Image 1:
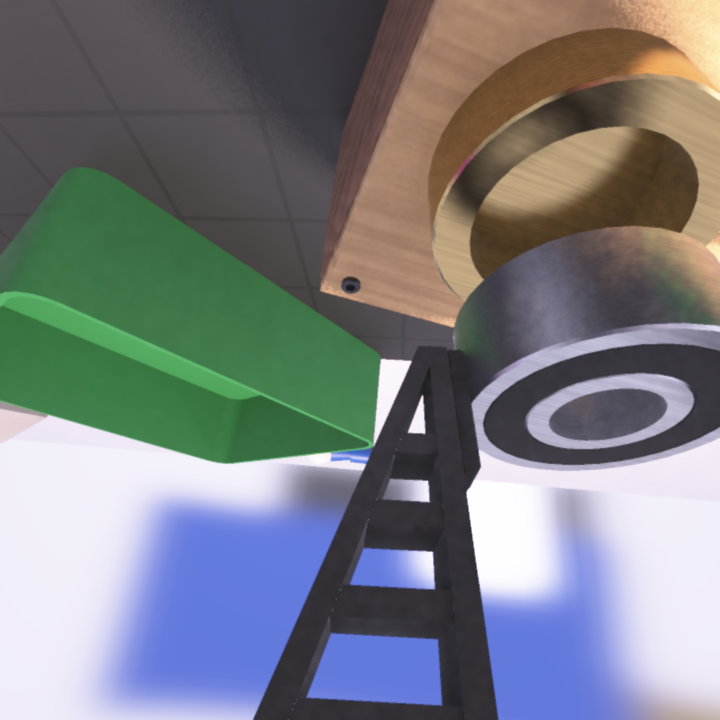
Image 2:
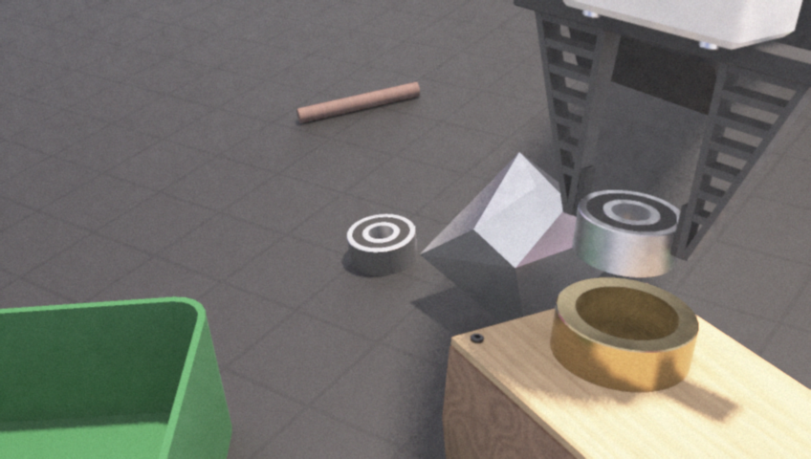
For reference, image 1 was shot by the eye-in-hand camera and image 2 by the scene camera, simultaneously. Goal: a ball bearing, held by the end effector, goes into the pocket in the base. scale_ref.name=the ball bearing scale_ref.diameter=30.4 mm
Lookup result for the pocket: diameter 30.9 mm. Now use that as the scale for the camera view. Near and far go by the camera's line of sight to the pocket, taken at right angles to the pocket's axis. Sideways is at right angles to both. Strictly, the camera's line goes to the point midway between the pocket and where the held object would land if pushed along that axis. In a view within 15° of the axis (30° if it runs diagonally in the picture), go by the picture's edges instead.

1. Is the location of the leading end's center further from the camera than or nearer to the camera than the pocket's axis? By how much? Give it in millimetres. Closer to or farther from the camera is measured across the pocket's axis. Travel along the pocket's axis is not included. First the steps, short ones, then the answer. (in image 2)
Image 2: leading end at (624, 251), pocket at (627, 312)
Image 1: leading end at (576, 326), pocket at (575, 230)
Let g be the gap along the axis, d the offset away from image 2's camera, and s the offset to the right in image 2
s ≈ -4.0 mm
In image 2 it looks 17.1 mm out along the axis: 0.87 g + 0.49 d = 17.1
In image 1 it looks 11.2 mm out along the axis: 0.68 g - 0.72 d + 0.14 s = 11.2
Solving: g = 18.8 mm, d = 1.5 mm
=> Further, 1.5 mm
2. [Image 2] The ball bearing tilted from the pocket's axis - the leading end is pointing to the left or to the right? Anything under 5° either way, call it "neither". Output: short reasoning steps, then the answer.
Leading end at (624, 251)
10 mm back along its center line: (629, 220)
If it were straight, that would be at (629, 221)
The difference has a component of 0.0 px to the right
At about 3.56 px/mm, that's 0.0 / 3.56 = 0.0 mm
Its rear end leans asin(0.0 / 10) = 0° that way
=> neither
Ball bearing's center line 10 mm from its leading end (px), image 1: (598, 394)
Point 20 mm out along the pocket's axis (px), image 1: (614, 334)
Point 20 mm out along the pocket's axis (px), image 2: (638, 252)
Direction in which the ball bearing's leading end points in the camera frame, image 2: [-0.07, 0.89, 0.44]
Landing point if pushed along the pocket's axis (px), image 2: (614, 307)
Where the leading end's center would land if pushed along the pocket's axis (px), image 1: (545, 230)
